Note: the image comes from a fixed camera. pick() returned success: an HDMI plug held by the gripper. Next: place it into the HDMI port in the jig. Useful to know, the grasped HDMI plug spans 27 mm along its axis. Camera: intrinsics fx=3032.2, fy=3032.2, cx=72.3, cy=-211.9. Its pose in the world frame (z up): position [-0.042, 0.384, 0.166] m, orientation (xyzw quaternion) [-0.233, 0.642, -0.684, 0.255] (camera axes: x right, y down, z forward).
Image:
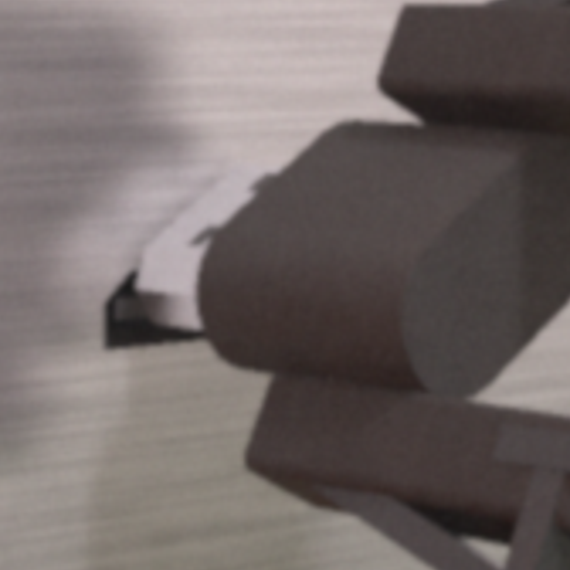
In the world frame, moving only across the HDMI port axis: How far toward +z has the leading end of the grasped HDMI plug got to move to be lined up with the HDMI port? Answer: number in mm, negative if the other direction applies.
-5

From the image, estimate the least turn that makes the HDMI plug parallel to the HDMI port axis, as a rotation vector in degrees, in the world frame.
[0, 1, -1]

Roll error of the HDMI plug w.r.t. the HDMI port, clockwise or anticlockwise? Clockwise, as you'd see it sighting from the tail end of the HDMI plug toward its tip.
anticlockwise

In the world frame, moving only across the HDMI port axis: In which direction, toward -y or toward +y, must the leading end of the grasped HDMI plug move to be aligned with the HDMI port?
+y

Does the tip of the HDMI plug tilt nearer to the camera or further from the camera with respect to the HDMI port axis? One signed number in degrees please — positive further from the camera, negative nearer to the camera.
-1

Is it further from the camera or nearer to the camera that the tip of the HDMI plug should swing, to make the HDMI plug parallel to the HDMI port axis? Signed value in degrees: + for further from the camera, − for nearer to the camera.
+1

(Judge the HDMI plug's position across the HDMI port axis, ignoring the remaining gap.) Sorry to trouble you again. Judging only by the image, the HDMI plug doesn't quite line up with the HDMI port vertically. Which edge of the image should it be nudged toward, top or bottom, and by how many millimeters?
Bottom, 5 mm

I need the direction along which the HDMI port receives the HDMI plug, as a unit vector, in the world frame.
[0.98, -0.19, 0.00]

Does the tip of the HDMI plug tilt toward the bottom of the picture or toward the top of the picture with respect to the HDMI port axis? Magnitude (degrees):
1 degree up
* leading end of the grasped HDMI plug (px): (203, 232)
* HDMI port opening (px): (188, 303)
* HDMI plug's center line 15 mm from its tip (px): (363, 249)
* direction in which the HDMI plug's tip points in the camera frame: [-0.64, 0.04, 0.77]
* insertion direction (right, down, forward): [-0.63, 0.06, 0.78]
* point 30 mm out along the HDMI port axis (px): (522, 342)

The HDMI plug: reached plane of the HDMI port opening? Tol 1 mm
yes
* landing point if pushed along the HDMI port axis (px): (200, 232)
